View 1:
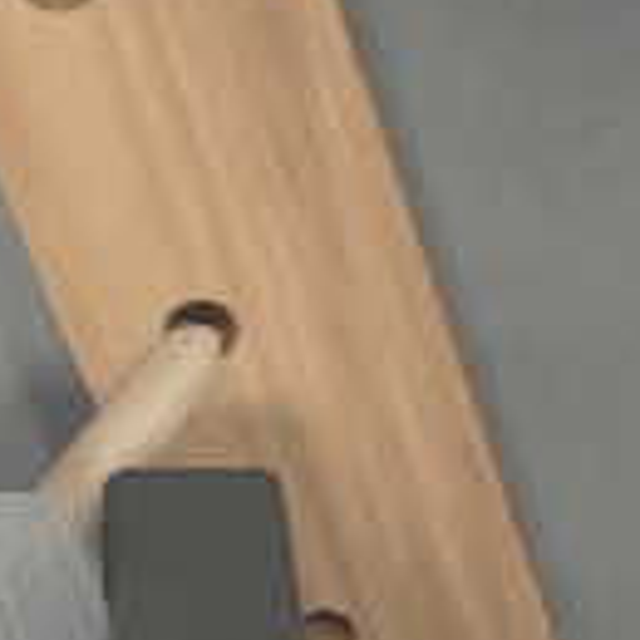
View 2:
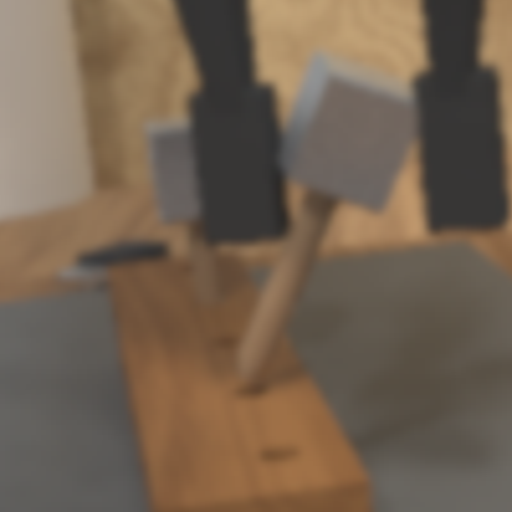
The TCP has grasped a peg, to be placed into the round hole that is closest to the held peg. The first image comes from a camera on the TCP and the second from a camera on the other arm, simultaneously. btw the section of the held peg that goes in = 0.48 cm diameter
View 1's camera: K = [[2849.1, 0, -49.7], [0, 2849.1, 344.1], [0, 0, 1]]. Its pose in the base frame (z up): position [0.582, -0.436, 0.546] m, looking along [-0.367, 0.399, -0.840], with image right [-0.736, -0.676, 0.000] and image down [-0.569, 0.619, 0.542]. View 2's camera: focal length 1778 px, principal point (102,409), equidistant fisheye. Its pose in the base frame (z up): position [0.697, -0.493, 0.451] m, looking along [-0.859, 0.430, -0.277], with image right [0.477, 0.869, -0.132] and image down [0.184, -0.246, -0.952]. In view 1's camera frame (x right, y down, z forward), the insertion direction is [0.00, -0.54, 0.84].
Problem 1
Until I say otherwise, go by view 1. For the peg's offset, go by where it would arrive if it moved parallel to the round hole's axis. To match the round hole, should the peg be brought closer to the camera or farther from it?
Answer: Farther

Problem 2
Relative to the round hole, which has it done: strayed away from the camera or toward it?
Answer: toward

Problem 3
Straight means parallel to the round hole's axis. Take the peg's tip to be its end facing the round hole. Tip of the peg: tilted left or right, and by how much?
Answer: Right by 28°

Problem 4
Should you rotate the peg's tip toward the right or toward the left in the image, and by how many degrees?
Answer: Toward the left, 28°

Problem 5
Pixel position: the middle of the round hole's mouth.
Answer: (200,332)

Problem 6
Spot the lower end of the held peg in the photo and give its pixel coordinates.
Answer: (202,340)

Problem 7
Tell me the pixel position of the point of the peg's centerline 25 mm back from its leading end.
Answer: (36,548)

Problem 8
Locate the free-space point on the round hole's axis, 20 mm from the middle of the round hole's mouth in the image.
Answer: (224,506)

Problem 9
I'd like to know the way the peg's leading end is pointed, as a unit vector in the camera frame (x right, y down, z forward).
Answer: [0.47, -0.50, 0.73]

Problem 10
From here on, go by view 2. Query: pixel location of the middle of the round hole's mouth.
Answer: (250,391)

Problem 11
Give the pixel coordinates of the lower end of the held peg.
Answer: (247,377)

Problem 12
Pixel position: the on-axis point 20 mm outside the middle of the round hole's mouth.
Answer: (234,248)

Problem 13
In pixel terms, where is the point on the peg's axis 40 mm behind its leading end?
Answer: (358,106)

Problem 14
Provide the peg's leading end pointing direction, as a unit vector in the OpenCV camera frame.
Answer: [-0.33, 0.86, 0.38]

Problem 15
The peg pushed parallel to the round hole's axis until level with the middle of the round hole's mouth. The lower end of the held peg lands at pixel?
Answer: (249,393)

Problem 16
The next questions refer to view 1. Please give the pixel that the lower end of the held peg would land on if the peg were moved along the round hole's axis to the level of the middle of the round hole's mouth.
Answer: (200,322)

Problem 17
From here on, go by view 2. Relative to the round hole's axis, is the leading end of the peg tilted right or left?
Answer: Left
